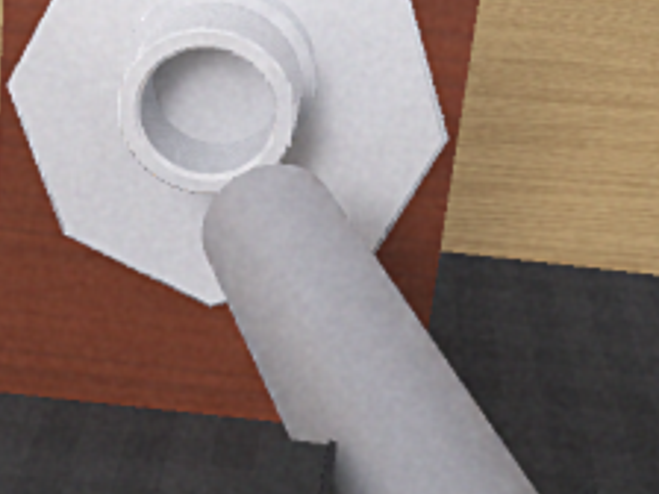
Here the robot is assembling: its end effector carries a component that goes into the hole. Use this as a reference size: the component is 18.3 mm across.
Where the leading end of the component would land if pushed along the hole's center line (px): (283, 161)
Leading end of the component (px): (270, 227)
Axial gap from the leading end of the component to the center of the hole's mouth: 22.5 mm
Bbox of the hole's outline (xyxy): [138, 50, 274, 176]

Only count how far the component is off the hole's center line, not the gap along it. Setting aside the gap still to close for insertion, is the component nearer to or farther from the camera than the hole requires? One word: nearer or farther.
farther

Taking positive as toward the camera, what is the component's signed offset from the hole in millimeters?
-4.2 mm
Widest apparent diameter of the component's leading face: 140 px
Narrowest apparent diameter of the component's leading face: 119 px
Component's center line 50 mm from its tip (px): (391, 438)
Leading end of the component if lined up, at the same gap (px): (184, 175)
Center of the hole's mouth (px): (206, 114)
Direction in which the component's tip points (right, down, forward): [-0.36, -0.33, 0.87]

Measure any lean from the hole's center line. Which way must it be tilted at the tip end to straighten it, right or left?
right

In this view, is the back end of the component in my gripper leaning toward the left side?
No
